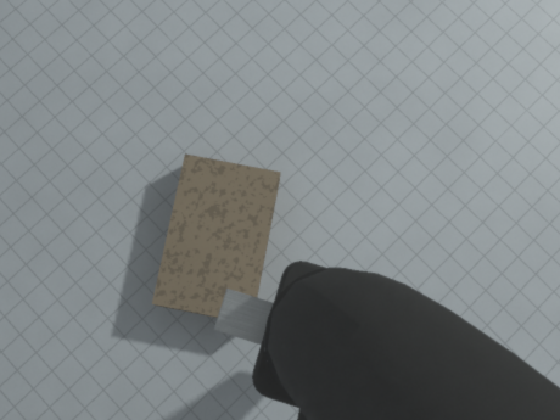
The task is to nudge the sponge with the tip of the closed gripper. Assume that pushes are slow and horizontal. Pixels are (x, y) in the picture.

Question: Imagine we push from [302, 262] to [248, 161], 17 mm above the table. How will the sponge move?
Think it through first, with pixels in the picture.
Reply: In the picture, it goes mostly up.
The center of mass is at [218, 239].
The push's line passes right of the center of mass.
Pushing up, right of the center of mass, turns it counterclockwise.
Answer: It slides, and turns counterclockwise by about 25° (seen from above).
